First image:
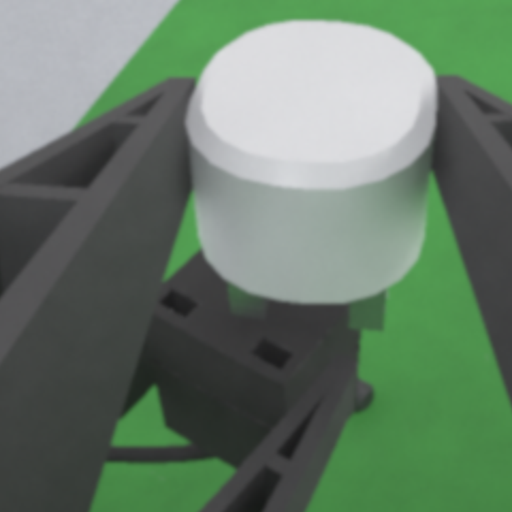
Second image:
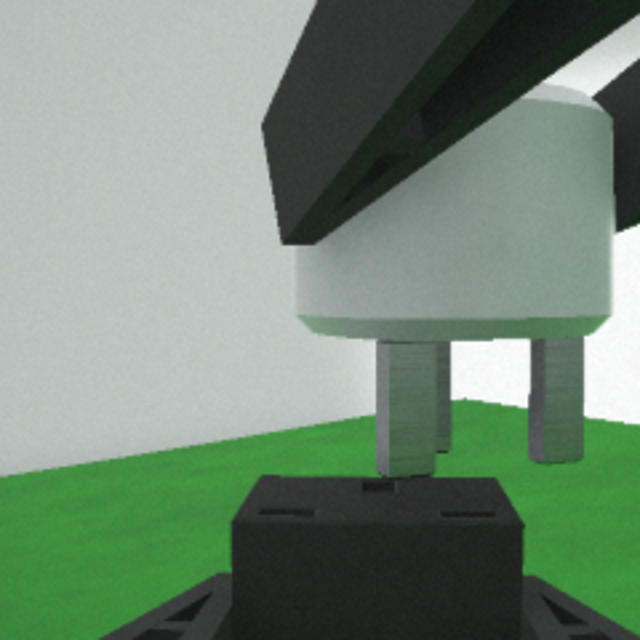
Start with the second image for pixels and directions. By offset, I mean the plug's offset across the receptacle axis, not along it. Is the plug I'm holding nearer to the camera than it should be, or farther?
It's farther than it should be.
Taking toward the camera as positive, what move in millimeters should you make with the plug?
7.9 mm
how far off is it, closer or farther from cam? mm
farther, 7.9 mm
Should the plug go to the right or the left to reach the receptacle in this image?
The left
